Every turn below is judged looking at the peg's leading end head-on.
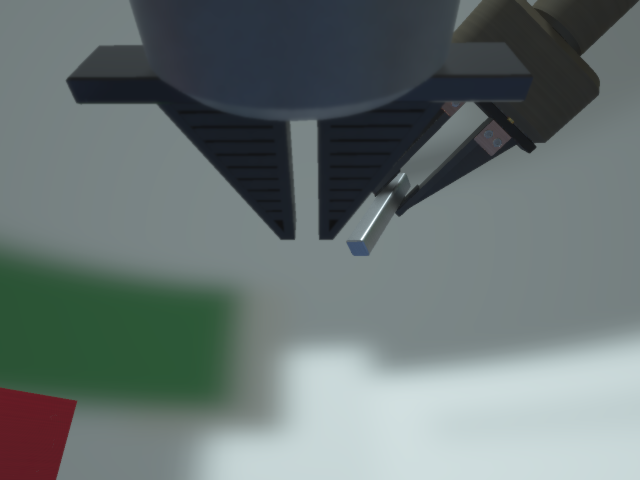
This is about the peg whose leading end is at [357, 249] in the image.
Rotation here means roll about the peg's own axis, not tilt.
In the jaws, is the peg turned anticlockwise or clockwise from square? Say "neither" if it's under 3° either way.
clockwise
